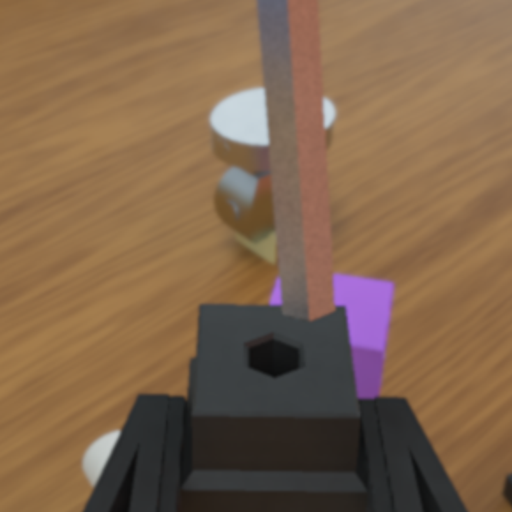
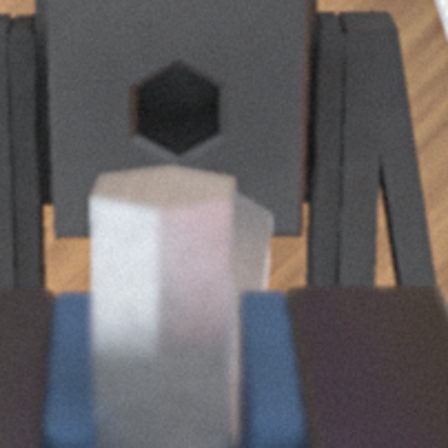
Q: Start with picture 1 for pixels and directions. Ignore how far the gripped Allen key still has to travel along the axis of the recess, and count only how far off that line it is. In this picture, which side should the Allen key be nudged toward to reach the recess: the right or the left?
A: It should be nudged toward the left.
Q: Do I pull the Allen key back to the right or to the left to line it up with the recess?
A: left
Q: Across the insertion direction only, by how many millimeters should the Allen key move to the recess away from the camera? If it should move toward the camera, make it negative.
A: +5 mm
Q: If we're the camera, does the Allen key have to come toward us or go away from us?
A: away from us
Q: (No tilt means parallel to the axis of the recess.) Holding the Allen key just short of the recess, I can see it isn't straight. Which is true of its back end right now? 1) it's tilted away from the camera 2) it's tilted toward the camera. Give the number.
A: 1
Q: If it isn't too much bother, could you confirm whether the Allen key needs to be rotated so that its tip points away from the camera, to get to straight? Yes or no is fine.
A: Yes
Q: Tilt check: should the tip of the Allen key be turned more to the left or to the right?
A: left
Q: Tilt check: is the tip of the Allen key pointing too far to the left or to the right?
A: right
